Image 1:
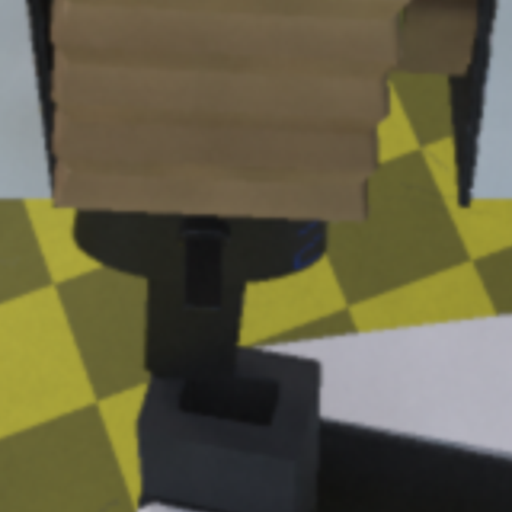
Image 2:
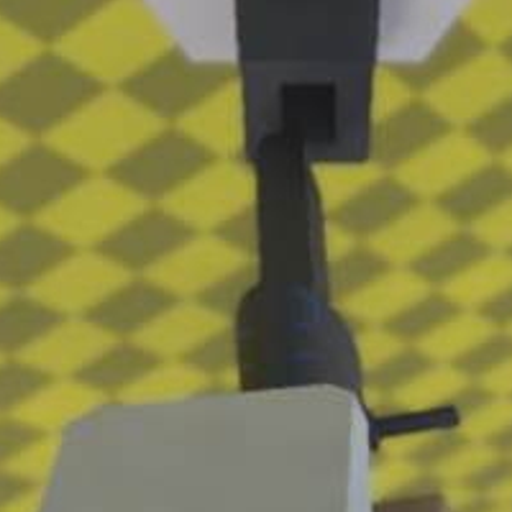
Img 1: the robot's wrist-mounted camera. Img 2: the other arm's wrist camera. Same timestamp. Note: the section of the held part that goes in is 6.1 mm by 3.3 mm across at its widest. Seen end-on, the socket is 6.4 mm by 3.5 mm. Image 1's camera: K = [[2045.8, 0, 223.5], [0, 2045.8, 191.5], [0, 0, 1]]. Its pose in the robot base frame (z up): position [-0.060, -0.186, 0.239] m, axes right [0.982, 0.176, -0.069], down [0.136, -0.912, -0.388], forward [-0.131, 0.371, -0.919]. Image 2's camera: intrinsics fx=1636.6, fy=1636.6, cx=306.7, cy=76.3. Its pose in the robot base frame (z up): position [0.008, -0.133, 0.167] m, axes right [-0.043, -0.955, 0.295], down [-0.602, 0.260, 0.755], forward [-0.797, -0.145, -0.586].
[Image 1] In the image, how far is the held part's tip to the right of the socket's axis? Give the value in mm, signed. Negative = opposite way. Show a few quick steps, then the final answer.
Tip at x=188, y=365, socket at x=229, y=395
Gap along the axis ≈ 0.7 mm
Pushed straight in, it lands at x=188, y=371
Its miss has a component of 39.9 px left
Scale that way ≈ 14.85 px/mm
Offset = 39.9 / 14.85 = 2.7 mm
=> -2.7

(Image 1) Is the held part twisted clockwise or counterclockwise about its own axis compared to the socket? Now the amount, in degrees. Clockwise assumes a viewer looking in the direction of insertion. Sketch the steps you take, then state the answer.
Across its tip, its midline runs from x=156, y=364 to x=220, y=366
Matched to the socket, that would run from x=157, y=358 to x=219, y=372
So it's rolled about 13° counterclockwise
=> 13° counterclockwise

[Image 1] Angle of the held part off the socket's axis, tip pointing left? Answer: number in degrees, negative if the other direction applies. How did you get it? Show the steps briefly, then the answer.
Tip at x=188, y=365
30 mm back along its center line: x=214, y=90
If it were straight, that would be at x=173, y=58
The difference has a component of 39.3 px right
At about 17.92 px/mm, that's 39.3 / 17.92 = 2.2 mm
Its rear end leans asin(2.2 / 30) = 4° that way, so its tip points left
=> 4

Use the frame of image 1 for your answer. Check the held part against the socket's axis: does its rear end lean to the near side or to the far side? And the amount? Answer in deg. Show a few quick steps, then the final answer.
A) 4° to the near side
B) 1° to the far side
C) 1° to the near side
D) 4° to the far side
Tip at x=188, y=365
30 mm back along its center line: x=214, y=90
If it were straight, that would be at x=173, y=58
The difference has a component of 30.8 px to the near side
At about 13.11 px/mm, that's 30.8 / 13.11 = 2.3 mm
Its rear end leans asin(2.3 / 30) = 4° that way, so its tip points to the far side
=> A

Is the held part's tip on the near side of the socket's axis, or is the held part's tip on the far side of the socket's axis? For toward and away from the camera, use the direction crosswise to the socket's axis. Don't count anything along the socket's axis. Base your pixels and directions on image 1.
Far side

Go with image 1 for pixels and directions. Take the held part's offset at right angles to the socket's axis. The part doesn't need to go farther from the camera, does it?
No, it doesn't.
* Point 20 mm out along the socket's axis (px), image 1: x=225, y=205
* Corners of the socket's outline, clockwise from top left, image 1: x=189, y=365, x=281, y=382, x=270, y=425, x=176, y=407
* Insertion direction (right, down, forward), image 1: [0.01, 0.64, 0.77]
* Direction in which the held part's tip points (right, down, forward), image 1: [-0.06, 0.58, 0.81]
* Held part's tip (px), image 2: x=287, y=152
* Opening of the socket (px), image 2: x=307, y=115
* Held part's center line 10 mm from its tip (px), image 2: x=295, y=279
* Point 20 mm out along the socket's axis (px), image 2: x=307, y=405
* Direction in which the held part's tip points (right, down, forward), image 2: [-0.06, -0.74, 0.67]
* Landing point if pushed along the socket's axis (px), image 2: x=287, y=143

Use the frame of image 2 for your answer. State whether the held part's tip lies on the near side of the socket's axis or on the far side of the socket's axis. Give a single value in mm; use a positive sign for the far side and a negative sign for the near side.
3.1

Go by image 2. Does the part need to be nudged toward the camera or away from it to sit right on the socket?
Toward it
